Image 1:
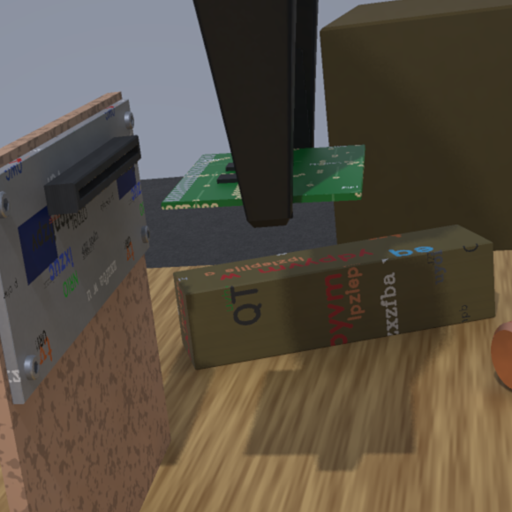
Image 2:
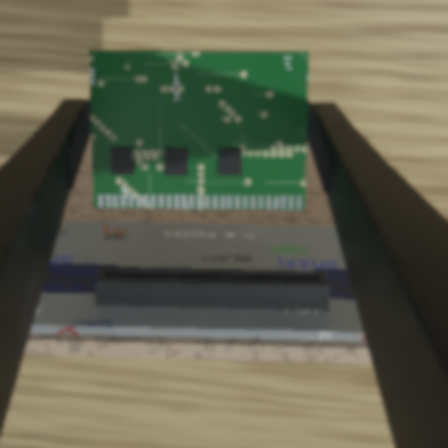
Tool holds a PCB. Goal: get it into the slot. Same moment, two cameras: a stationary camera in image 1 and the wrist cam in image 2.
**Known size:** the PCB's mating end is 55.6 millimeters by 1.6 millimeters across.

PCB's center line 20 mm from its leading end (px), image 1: (265, 174)
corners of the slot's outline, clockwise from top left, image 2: (107, 271), (316, 275), (318, 280), (106, 276)
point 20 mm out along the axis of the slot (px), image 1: (191, 161)
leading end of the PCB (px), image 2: (198, 207)
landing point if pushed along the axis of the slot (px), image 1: (118, 185)
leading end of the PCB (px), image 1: (183, 179)
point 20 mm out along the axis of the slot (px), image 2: (212, 207)
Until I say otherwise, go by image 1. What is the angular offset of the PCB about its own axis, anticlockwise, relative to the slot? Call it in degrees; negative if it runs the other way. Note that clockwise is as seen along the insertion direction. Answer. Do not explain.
0
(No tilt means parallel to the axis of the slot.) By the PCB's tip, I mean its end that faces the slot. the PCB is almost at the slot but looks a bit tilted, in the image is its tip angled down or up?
its tip is angled up.
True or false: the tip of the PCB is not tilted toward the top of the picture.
False
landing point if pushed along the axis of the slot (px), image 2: (198, 263)
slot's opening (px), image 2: (211, 275)
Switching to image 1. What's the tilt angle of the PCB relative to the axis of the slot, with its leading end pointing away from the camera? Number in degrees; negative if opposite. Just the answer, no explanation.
-1
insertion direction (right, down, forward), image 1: [-0.97, 0.06, 0.25]
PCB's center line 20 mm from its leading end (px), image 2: (198, 136)
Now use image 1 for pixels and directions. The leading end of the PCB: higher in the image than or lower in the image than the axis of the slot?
lower
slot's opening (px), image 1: (112, 169)
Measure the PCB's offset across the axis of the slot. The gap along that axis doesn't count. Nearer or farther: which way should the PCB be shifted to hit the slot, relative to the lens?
Nearer
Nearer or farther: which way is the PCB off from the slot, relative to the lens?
Farther
